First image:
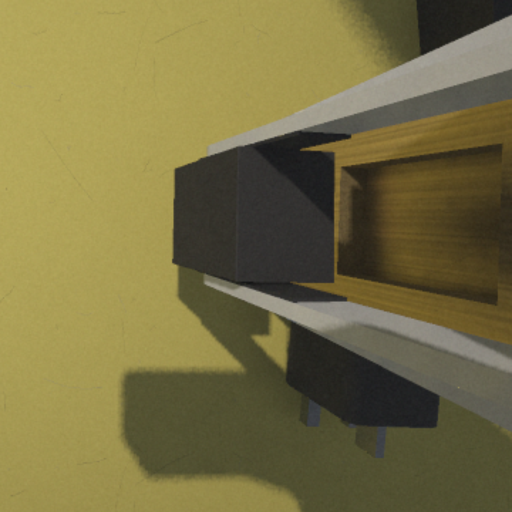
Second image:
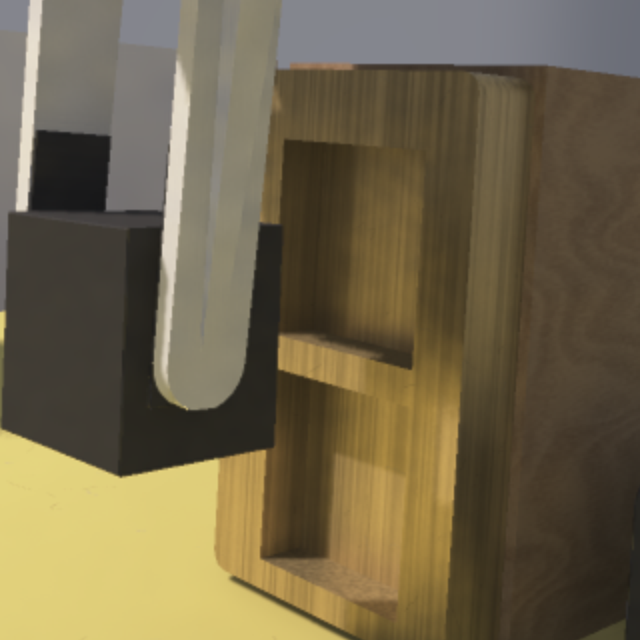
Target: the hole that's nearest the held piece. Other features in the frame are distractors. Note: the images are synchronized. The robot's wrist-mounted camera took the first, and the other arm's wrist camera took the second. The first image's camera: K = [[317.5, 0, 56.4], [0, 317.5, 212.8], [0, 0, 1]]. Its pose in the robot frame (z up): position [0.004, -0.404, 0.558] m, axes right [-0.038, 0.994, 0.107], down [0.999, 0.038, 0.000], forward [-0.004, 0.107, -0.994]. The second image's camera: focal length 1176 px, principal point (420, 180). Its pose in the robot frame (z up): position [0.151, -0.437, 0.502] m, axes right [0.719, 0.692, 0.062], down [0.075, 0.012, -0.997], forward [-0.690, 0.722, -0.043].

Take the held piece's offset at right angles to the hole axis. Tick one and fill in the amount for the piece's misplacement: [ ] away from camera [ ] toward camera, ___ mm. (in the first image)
Away from camera, 10.7 mm
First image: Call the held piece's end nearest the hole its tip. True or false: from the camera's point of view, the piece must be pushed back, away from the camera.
False
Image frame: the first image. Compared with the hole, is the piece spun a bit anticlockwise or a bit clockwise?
anticlockwise
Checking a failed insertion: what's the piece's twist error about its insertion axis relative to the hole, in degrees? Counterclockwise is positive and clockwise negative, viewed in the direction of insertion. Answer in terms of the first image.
1.6°
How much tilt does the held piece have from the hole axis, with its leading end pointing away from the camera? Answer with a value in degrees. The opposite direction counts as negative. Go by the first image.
0.0
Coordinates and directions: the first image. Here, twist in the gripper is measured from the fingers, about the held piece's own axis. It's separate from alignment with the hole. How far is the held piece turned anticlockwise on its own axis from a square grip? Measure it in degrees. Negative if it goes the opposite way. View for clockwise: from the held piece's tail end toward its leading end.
+2.0
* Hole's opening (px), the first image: (403, 222)
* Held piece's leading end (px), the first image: (282, 218)
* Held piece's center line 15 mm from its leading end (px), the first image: (235, 216)
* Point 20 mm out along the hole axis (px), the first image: (337, 219)
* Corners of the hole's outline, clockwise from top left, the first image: (340, 166), (502, 143), (497, 305), (336, 274)
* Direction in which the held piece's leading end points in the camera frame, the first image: [0.99, 0.04, 0.11]
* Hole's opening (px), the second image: (344, 248)
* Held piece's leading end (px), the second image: (213, 321)
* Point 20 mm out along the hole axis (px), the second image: (251, 251)
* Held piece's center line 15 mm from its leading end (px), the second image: (129, 329)
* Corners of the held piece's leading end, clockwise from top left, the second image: (157, 210), (284, 224), (275, 447), (150, 407)
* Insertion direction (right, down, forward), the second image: [0.69, 0.01, 0.72]
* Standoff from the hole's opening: 26.8 mm
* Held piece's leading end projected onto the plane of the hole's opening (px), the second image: (340, 310)
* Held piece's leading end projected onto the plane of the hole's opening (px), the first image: (361, 221)
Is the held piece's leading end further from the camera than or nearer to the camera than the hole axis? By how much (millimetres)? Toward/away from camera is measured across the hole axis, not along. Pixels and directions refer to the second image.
Further, 1.9 mm
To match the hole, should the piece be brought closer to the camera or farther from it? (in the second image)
Closer
